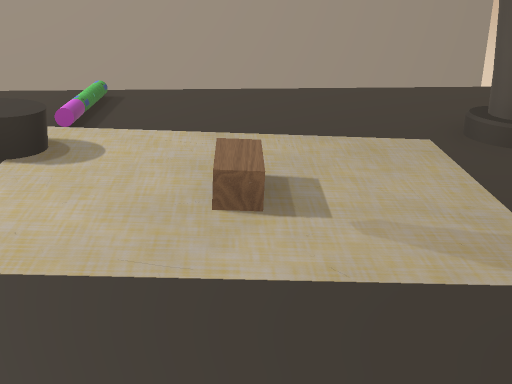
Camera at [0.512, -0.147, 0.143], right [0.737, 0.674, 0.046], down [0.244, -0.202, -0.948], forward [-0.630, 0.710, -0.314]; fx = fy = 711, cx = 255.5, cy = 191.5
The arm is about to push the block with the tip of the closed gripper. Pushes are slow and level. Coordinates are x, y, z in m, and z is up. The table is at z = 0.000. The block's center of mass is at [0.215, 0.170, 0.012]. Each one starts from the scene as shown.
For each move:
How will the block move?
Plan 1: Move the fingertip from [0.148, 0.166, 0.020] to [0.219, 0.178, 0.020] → It slides, and turns clockwise by about 40° (seen from above).
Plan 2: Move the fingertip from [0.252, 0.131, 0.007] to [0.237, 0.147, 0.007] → It slides along with almost no turn.
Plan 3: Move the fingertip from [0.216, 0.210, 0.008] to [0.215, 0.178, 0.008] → It slides, and turns counterclockwise by about 20° (seen from above).
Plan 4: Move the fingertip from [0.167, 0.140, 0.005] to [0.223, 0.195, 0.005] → It slides, and turns clockwise by about 60° (seen from above).
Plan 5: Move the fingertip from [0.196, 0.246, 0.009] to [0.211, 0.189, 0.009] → It slides, and turns counterclockwise by about 20° (seen from above).
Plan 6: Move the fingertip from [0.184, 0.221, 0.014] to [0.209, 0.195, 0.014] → It slides, and turns clockwise by about 5° (seen from above).
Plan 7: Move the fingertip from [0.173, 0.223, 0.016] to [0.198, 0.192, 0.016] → It slides along with almost no turn.
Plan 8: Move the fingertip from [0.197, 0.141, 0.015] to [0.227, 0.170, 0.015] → It slides, and turns counterclockwise by about 35° (seen from above).
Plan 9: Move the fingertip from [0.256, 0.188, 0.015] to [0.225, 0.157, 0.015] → It slides, and turns clockwise by about 35° (seen from above).
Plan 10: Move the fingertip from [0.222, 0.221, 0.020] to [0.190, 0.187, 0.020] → It slides, and turns counterclockwise by about 35° (seen from above).
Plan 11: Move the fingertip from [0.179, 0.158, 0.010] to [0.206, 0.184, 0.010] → It slides, and turns clockwise by about 35° (seen from above).
